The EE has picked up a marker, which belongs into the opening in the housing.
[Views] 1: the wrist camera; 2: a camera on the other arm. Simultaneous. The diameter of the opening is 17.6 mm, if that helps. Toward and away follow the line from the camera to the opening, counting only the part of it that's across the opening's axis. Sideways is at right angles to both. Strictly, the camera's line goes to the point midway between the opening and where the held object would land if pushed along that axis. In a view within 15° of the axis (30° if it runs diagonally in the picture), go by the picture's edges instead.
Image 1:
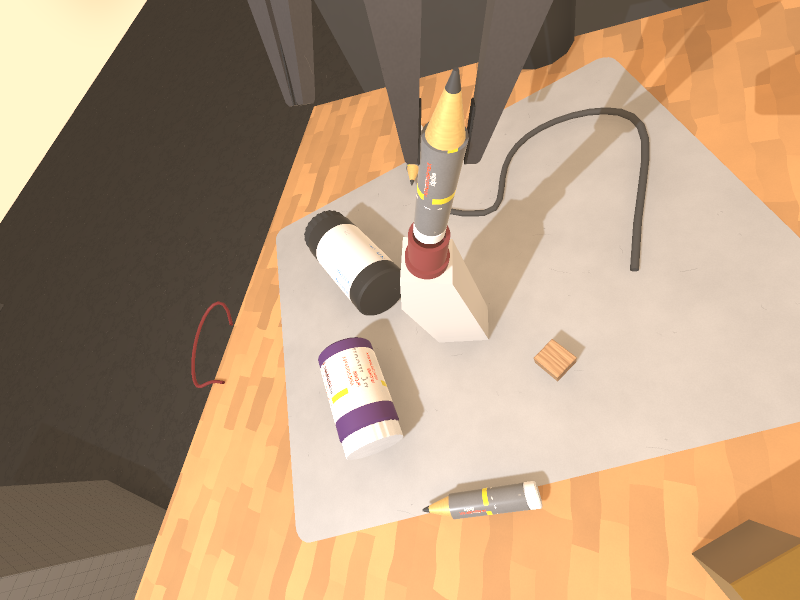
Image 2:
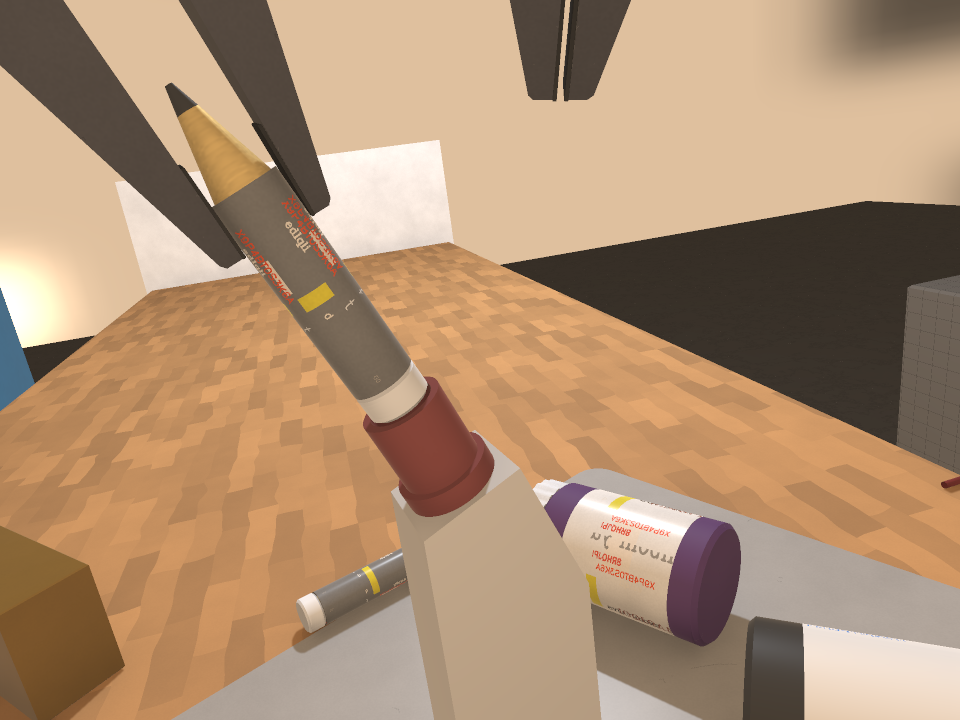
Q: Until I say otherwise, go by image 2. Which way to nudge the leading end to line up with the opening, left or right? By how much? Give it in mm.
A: 0 mm
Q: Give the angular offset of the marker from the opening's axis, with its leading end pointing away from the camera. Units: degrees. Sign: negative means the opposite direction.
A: -1
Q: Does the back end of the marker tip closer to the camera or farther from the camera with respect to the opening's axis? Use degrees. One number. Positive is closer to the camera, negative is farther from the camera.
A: -1
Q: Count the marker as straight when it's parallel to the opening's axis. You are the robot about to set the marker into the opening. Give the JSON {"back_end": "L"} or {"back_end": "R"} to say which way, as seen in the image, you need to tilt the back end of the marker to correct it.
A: {"back_end": "R"}
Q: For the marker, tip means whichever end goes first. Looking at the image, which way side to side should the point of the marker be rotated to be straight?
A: Left
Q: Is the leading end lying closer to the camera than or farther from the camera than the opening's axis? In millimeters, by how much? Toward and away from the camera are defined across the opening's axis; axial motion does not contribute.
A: Closer, 1 mm
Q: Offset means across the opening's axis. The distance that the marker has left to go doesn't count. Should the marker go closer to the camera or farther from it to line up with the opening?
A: Farther
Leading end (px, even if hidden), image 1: (429, 231)
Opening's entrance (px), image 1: (429, 233)
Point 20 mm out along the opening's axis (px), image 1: (431, 209)
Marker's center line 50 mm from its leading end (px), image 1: (441, 160)
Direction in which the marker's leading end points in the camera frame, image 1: [-0.01, 0.36, 0.93]
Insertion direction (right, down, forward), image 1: [0.03, 0.38, 0.92]
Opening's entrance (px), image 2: (400, 403)
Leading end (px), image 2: (401, 403)
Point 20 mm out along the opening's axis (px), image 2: (358, 340)
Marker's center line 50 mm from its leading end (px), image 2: (277, 234)
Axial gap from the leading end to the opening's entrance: 0 mm
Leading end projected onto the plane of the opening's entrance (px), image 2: (402, 404)
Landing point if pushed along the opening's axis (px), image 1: (429, 231)
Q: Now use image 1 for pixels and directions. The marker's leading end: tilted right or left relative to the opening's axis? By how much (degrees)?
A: Left, 2°
